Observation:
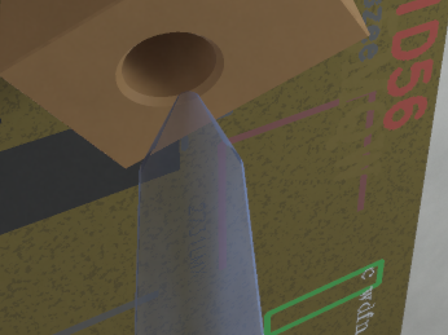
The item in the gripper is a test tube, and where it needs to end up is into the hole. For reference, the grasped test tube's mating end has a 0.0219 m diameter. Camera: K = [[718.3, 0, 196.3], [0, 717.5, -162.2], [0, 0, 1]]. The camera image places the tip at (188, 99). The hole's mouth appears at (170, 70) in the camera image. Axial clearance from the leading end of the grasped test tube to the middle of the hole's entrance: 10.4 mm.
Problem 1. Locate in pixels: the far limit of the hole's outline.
(176, 100)

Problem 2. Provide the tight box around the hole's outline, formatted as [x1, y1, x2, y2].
[122, 37, 217, 102]

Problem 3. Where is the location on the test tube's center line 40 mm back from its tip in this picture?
(196, 270)

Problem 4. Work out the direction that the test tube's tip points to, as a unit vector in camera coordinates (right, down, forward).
[-0.05, -0.46, 0.89]

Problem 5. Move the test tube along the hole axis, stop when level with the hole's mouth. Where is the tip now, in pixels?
(181, 64)

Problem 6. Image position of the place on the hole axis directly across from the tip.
(176, 106)

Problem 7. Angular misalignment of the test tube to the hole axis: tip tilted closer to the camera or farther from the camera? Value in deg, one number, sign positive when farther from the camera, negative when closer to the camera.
6

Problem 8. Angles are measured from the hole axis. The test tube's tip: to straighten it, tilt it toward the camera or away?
Toward, by 6°.

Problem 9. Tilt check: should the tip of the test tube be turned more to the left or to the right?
left

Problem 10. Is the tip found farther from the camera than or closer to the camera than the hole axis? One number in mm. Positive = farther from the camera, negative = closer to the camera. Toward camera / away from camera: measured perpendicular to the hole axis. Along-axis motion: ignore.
-1

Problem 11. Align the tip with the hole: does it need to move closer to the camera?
No
